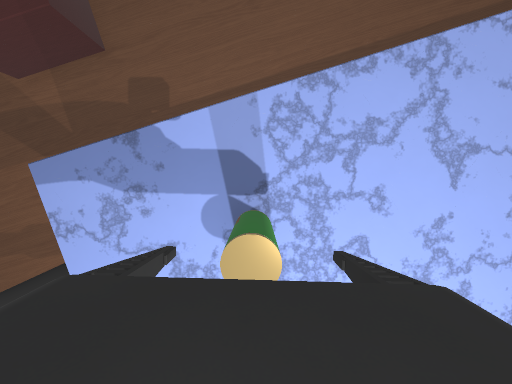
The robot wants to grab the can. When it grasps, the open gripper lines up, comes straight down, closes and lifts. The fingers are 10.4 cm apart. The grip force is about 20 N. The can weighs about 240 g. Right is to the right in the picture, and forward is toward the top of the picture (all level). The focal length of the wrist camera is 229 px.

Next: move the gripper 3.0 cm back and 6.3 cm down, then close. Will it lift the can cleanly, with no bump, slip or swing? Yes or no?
Yes
